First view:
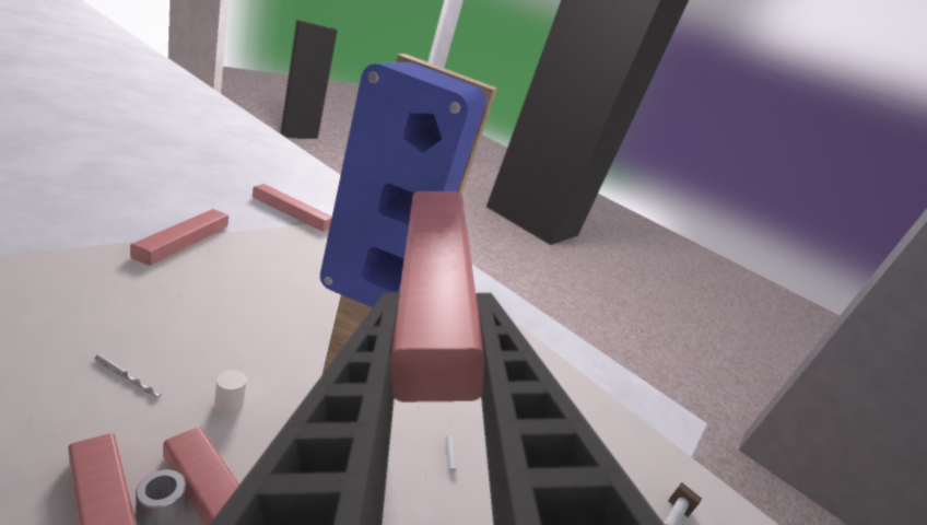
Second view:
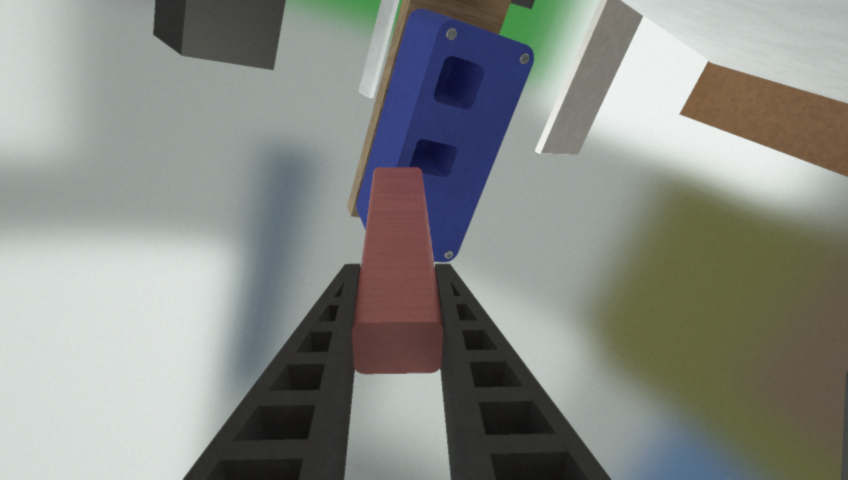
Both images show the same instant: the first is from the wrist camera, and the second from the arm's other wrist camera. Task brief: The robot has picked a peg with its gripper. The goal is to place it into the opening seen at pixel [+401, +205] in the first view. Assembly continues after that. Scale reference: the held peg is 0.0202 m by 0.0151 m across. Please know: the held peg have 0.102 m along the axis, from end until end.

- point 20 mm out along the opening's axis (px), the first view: x=385, y=219
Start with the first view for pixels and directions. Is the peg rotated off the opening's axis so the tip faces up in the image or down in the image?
up
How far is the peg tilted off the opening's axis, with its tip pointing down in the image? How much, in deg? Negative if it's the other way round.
-4
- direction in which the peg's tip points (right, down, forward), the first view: [-0.05, -0.46, 0.89]
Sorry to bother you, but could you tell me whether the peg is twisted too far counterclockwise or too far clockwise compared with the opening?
Counterclockwise
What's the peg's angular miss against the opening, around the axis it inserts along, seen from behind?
16 degrees counterclockwise
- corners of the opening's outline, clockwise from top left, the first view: x=384, y=181, x=427, y=198, x=418, y=229, x=376, y=212
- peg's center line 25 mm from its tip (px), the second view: x=397, y=209
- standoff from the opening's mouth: 13.8 mm
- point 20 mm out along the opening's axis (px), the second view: x=449, y=176
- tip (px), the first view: x=437, y=209
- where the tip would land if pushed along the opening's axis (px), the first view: x=446, y=200
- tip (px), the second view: x=397, y=184
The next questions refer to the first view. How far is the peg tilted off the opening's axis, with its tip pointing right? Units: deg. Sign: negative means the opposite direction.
-15
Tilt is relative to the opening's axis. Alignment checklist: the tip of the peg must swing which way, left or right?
right
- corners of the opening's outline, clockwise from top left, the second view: x=418, y=137, x=459, y=147, x=448, y=178, x=407, y=170
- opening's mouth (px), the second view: x=433, y=158
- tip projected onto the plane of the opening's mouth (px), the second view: x=389, y=171
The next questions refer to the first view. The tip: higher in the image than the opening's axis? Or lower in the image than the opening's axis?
higher
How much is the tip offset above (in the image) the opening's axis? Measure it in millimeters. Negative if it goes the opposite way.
+3.7
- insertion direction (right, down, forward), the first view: [0.22, -0.39, 0.90]
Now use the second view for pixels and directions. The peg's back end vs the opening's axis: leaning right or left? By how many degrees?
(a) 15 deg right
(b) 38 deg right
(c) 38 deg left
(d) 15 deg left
d
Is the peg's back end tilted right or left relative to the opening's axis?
left
